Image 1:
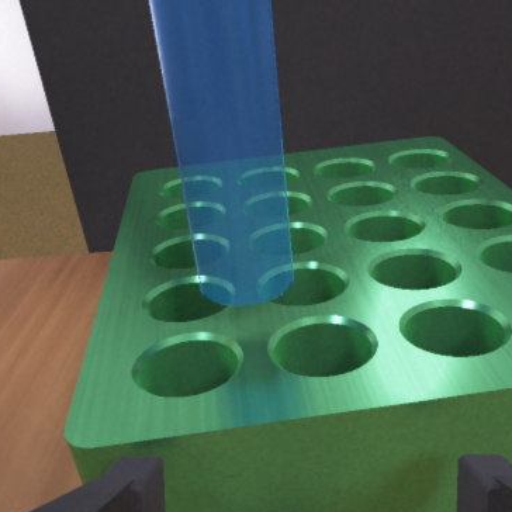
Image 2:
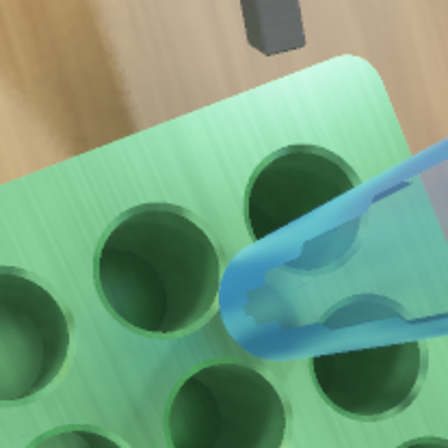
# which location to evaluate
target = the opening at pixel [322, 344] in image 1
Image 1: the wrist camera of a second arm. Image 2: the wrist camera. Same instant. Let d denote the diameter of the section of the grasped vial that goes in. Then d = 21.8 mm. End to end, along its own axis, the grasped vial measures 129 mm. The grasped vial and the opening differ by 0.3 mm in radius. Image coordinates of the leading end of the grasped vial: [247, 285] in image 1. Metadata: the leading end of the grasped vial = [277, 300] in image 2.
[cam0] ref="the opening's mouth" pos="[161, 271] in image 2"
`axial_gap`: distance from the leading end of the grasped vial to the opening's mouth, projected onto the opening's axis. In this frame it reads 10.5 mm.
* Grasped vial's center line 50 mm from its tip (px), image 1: [217, 51]
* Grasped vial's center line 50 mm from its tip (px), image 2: [370, 269]
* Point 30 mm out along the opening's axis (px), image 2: [194, 250]
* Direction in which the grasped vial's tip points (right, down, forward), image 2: [-0.33, -0.04, 0.94]
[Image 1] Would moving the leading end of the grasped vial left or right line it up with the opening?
Right
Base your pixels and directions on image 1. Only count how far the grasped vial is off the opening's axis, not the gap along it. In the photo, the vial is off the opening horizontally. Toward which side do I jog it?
The right side
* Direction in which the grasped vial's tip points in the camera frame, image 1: [0.09, 0.84, 0.54]
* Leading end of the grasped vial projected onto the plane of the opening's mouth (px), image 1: [252, 323]
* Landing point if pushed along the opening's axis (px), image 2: [262, 305]
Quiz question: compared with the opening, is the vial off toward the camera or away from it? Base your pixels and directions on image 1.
Away from it
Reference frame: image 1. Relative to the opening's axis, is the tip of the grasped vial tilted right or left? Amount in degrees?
0 degrees
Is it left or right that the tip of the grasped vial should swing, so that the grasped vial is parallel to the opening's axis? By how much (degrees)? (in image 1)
0 degrees
